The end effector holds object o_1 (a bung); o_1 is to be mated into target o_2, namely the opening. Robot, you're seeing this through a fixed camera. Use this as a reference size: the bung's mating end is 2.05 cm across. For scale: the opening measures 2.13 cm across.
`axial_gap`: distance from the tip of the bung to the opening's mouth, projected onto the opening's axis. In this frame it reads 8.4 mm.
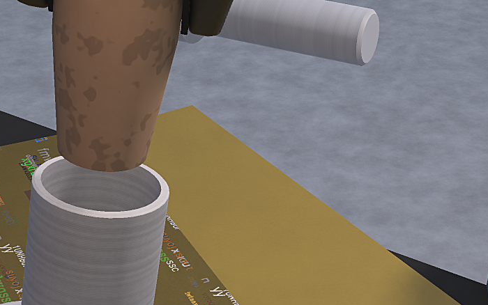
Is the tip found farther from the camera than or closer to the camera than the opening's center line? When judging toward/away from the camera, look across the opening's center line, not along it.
closer
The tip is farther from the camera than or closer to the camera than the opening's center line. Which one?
closer
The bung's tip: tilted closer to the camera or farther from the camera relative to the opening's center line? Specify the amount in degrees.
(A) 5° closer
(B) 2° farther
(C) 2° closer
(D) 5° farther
B
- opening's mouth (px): (101, 182)
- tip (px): (102, 150)
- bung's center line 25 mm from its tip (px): (117, 15)
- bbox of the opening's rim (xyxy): [41, 155, 161, 211]
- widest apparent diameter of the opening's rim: 121 px
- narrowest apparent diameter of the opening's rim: 54 px
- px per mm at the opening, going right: 5.7
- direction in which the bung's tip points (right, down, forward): [-0.18, 0.86, 0.48]
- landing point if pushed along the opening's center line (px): (97, 192)
